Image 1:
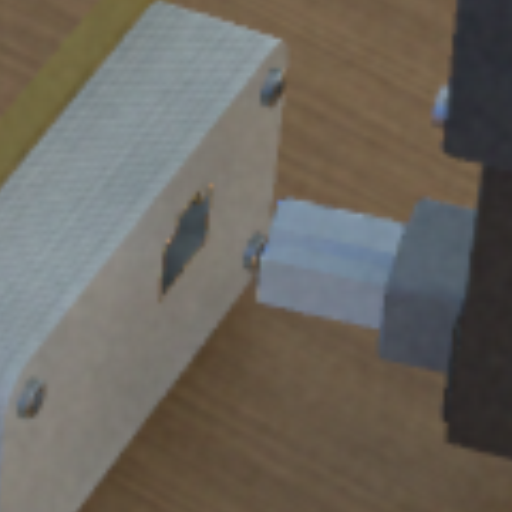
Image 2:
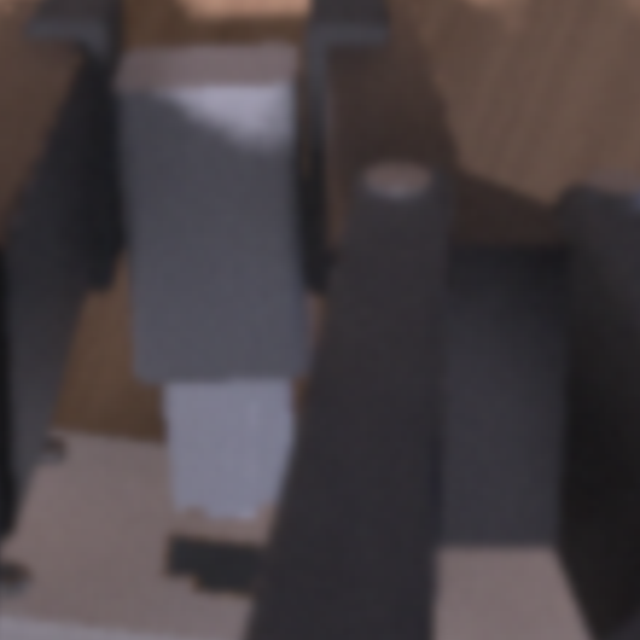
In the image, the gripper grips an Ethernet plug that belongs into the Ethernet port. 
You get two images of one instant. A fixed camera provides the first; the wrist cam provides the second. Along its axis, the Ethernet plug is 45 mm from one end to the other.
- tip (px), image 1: [269, 249]
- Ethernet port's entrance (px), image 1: [185, 244]
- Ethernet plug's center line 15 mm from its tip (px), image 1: [396, 277]
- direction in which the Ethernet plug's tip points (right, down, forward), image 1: [-0.94, -0.23, 0.26]
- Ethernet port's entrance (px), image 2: [227, 561]
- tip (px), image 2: [234, 490]
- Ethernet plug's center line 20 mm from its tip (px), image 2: [222, 307]
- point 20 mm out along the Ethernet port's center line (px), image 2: [252, 390]
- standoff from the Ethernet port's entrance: 10 mm
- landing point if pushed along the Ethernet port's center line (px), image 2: [221, 578]
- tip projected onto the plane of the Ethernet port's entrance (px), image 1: [189, 221]

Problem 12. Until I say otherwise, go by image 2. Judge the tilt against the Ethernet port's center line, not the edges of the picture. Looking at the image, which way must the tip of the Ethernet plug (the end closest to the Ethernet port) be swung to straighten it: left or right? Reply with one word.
left

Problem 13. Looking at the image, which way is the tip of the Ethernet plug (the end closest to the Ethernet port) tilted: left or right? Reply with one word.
right

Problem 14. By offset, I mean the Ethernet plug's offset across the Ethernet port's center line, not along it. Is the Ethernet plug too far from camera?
No

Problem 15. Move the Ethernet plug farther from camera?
Yes

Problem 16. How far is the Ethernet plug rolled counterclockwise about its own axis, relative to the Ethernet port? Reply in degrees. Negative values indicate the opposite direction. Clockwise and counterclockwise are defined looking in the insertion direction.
0

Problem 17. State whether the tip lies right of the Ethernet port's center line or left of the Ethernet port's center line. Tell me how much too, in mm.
0 mm

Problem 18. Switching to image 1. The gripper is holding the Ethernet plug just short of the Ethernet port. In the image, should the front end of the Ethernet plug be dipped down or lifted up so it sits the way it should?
up

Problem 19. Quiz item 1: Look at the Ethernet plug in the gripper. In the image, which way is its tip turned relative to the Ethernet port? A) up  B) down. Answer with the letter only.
B

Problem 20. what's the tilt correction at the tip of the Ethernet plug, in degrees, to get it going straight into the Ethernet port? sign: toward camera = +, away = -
-8°

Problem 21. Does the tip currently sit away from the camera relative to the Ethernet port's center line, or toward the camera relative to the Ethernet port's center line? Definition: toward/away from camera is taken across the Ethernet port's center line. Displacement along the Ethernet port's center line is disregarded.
toward
